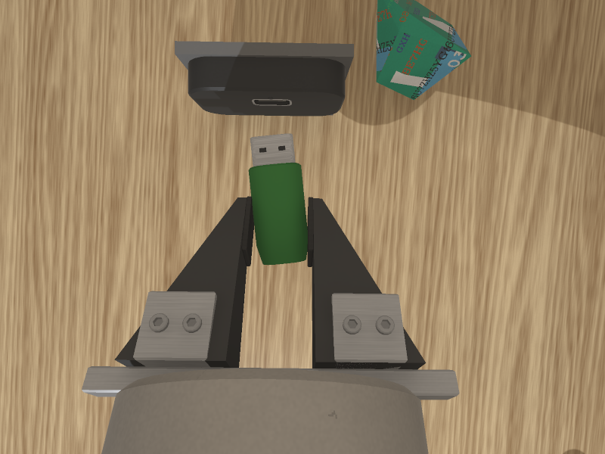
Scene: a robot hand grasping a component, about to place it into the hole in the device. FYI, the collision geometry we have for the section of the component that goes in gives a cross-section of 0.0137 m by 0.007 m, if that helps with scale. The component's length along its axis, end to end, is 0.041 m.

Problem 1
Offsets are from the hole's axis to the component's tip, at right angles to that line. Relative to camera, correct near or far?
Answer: Far
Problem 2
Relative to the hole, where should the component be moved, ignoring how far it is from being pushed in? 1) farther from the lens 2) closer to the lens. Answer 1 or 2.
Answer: 1
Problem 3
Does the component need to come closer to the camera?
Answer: No.
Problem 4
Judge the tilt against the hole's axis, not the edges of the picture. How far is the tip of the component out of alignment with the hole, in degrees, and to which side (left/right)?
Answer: 6 degrees, left
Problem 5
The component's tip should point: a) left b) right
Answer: b
